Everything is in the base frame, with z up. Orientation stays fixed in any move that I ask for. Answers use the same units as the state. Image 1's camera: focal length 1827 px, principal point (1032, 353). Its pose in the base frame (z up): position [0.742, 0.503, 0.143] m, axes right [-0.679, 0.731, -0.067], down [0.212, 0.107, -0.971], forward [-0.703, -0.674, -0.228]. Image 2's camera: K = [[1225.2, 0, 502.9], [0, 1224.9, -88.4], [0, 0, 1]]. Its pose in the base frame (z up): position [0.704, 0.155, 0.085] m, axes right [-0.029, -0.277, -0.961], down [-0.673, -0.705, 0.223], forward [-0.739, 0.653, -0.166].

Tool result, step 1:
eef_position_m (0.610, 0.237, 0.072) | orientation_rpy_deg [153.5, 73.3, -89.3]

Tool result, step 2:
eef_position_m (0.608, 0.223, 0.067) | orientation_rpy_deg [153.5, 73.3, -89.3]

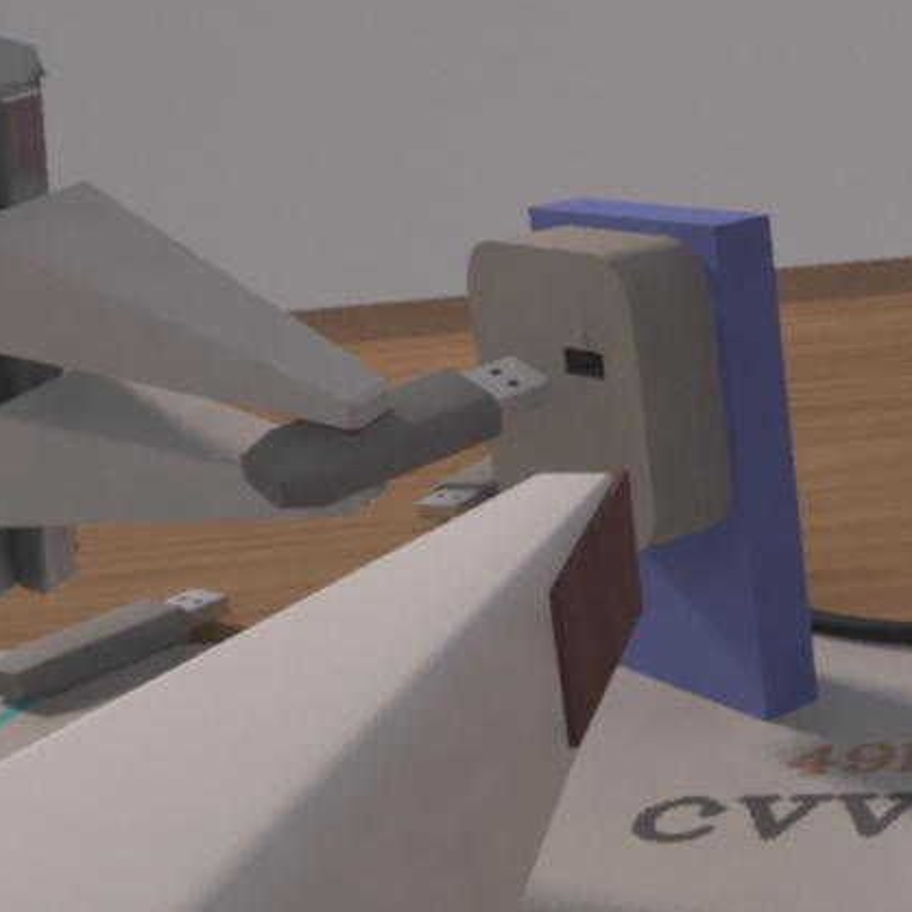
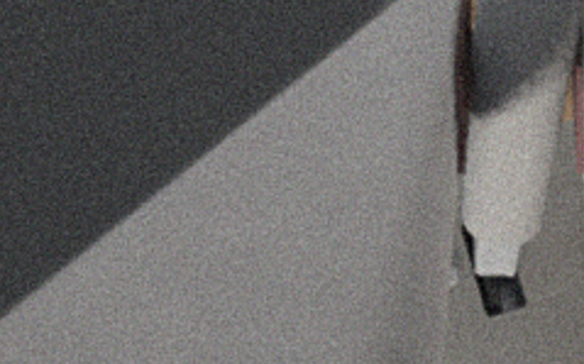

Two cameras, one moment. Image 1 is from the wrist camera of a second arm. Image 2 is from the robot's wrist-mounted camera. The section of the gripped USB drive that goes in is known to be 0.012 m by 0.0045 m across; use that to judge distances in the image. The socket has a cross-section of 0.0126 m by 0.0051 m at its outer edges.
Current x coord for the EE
0.608 m

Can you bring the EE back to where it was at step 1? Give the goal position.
(0.610, 0.237, 0.072)

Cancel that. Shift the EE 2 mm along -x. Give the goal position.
(0.606, 0.223, 0.067)

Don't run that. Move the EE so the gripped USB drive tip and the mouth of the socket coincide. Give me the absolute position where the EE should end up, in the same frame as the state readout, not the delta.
(0.598, 0.224, 0.067)

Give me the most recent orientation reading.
[153.5, 73.3, -89.3]
